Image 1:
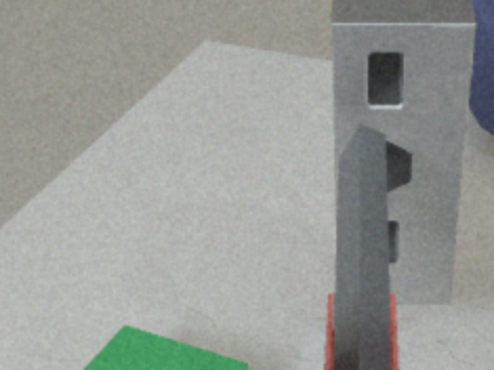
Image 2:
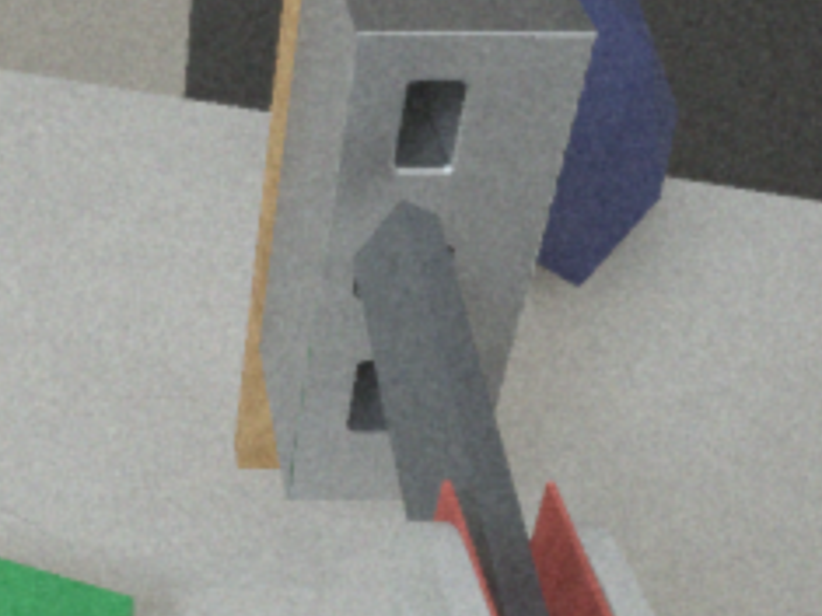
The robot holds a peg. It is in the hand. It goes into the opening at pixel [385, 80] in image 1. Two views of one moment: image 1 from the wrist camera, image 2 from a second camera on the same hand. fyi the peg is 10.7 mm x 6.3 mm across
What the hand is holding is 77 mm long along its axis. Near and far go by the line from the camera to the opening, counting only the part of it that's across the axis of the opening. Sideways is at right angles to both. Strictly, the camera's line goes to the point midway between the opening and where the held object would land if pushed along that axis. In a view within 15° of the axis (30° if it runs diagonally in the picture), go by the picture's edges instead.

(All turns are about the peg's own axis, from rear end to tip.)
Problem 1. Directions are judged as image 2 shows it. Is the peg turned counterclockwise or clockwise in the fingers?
clockwise
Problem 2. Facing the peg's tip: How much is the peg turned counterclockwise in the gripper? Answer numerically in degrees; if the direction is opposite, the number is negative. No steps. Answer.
27
